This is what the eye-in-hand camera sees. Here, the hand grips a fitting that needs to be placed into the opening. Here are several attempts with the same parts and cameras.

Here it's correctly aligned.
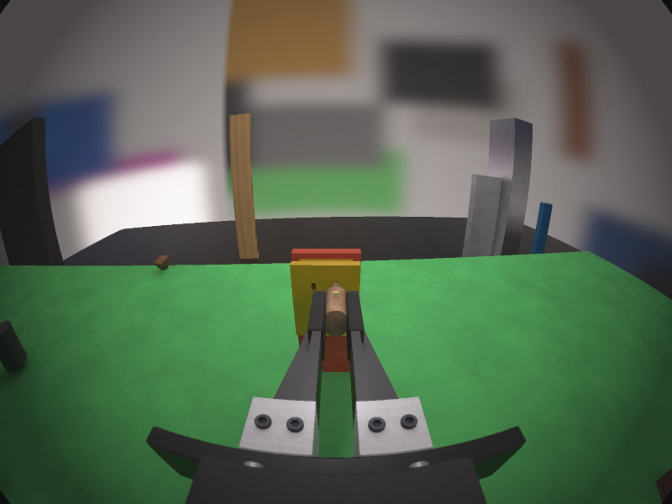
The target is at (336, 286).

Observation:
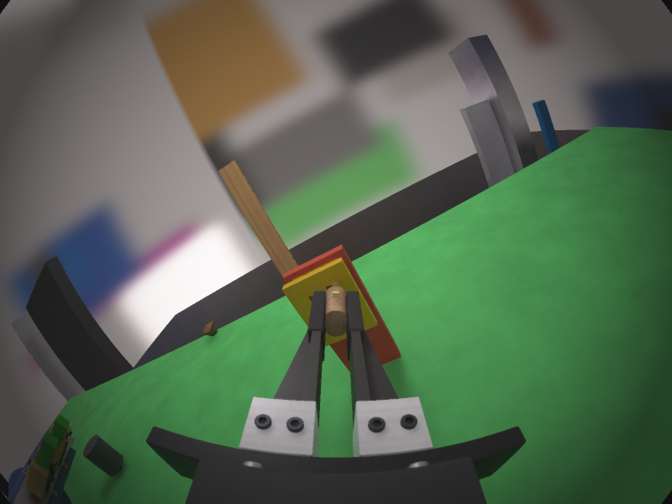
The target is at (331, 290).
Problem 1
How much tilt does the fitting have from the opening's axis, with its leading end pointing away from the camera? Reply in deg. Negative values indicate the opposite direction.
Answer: +0.1

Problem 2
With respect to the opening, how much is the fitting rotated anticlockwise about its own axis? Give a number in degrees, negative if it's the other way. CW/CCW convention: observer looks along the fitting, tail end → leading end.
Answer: -27.9

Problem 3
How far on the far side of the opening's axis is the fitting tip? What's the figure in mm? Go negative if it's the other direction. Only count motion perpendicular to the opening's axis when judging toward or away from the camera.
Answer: -2
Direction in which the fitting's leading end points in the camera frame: [-0.01, -0.35, 0.94]

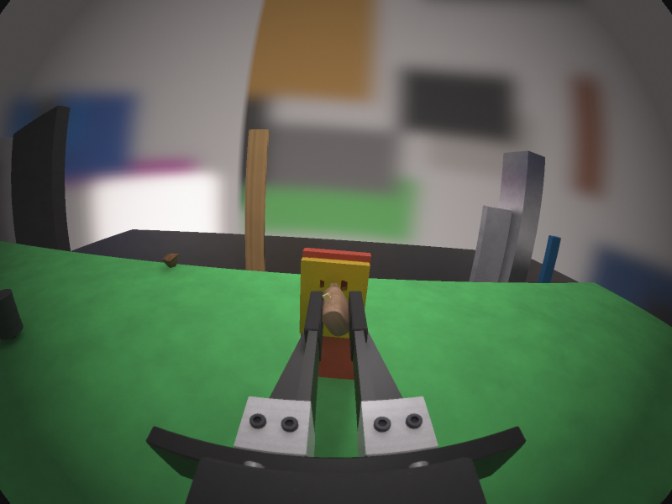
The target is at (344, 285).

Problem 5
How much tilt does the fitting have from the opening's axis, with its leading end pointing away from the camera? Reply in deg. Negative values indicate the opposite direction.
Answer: -5.2

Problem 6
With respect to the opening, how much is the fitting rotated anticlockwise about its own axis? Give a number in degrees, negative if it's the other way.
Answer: +33.2
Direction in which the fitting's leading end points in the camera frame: [0.00, -0.35, 0.94]

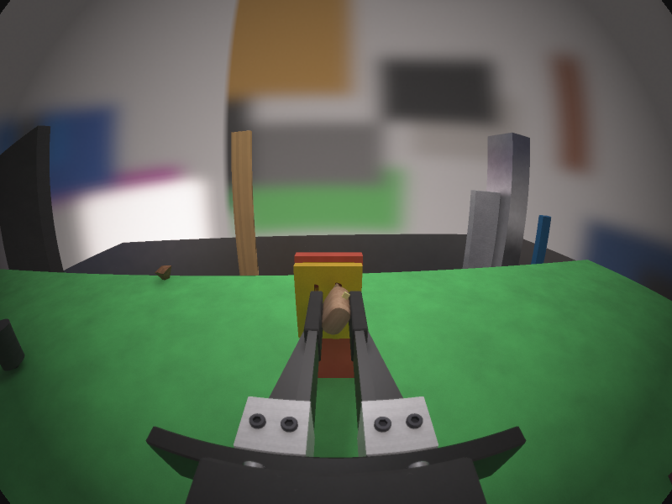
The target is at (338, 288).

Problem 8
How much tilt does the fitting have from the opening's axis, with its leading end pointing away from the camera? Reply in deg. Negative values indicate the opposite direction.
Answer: 0.0

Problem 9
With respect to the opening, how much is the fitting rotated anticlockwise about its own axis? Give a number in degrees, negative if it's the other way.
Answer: -31.3

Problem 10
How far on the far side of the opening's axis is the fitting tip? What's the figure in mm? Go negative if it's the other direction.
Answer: -1
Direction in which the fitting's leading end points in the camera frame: [0.00, -0.28, 0.96]

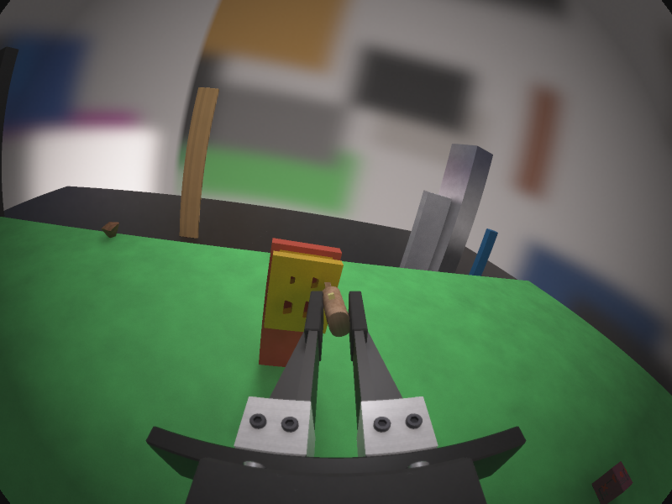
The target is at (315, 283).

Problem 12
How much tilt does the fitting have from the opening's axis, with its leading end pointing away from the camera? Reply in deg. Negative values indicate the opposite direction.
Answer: 0.0

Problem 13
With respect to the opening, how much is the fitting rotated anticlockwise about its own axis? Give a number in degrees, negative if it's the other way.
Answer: +25.5

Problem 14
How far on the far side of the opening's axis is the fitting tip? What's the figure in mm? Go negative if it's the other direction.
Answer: +3
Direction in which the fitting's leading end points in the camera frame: [-0.17, -0.38, 0.91]

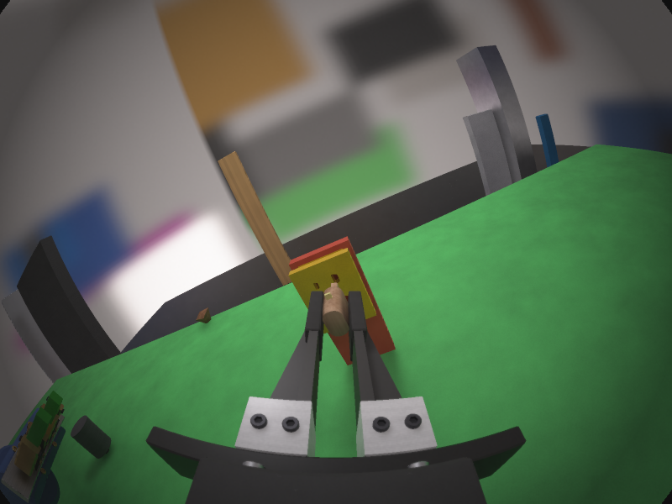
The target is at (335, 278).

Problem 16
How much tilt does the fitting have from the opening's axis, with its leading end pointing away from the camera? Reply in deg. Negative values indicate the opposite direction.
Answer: +0.4

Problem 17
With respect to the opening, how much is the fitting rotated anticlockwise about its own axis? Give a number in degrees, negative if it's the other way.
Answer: 0.0

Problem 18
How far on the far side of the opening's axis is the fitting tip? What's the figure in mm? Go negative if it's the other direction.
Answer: 0
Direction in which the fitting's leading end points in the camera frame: [0.00, -0.35, 0.94]

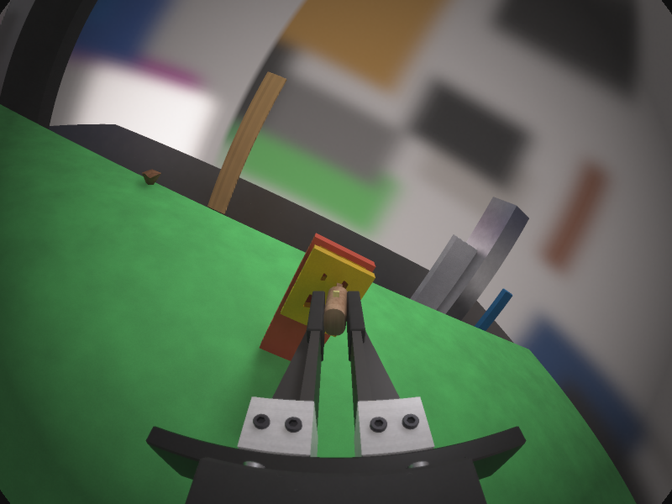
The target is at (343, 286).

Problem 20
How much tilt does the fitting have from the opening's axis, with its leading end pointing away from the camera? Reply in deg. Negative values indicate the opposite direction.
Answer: +2.5

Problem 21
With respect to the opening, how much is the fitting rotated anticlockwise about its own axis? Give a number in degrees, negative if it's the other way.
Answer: +27.8

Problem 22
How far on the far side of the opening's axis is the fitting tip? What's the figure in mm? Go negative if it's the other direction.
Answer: -1
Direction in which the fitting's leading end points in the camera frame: [0.08, -0.31, 0.95]

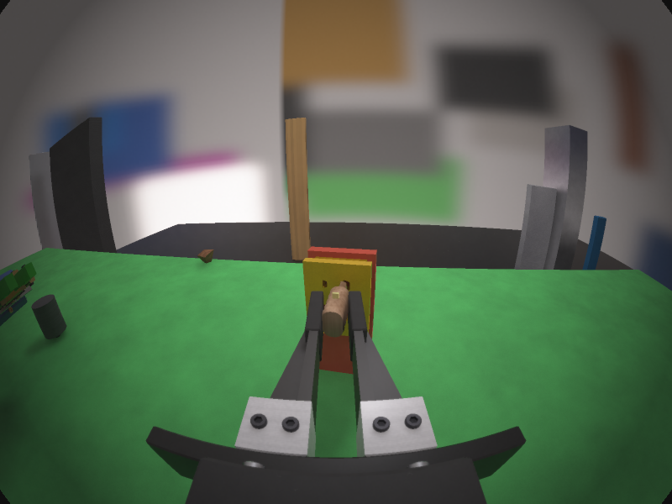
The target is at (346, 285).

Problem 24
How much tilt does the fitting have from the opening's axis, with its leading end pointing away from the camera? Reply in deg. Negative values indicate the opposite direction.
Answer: -2.0

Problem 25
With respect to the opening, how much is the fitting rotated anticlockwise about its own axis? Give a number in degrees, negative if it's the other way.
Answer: +1.3
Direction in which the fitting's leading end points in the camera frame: [0.17, -0.38, 0.91]
